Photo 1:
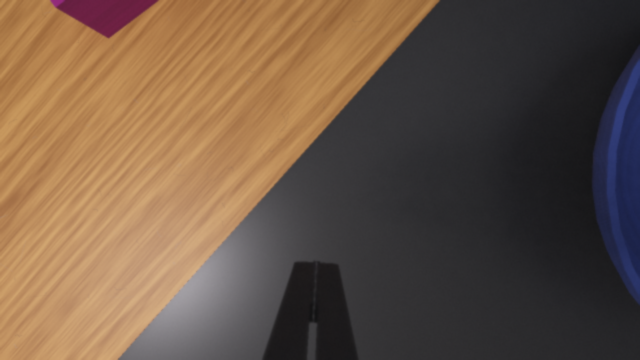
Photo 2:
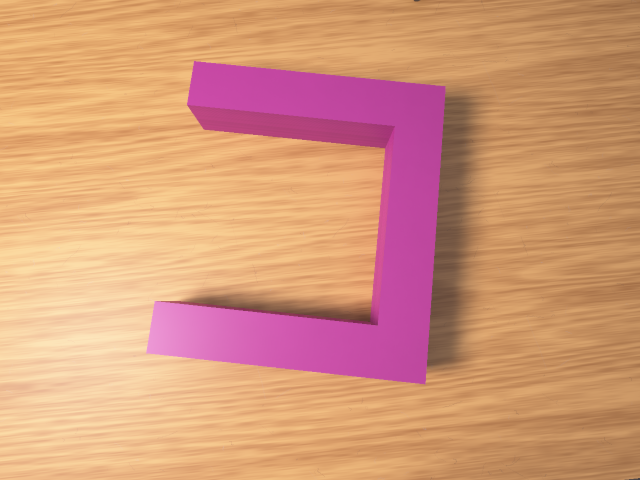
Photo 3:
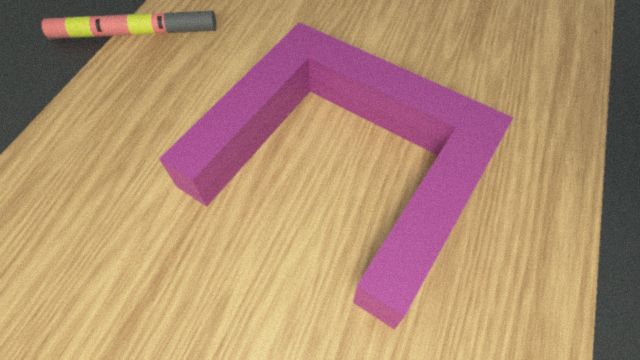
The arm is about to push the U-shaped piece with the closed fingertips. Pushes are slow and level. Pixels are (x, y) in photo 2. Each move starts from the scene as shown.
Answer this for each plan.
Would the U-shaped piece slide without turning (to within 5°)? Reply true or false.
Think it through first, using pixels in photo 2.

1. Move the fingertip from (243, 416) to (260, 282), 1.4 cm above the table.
Center of mass: (331, 222)
Looking along the push, its line passes 3.8 cm left of the center of mass.
Pushing on the left turns it clockwise.
Answer: false

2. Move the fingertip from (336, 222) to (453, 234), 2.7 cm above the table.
Center of mass: (331, 222)
Looking along the push, its line passes 0.2 cm right of the center of mass.
That leaves almost no lever to turn it.
Answer: true

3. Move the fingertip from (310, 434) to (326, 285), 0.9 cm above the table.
Center of mass: (331, 222)
Looking along the push, its line passes 0.1 cm right of the center of mass.
That leaves almost no lever to turn it.
Answer: true
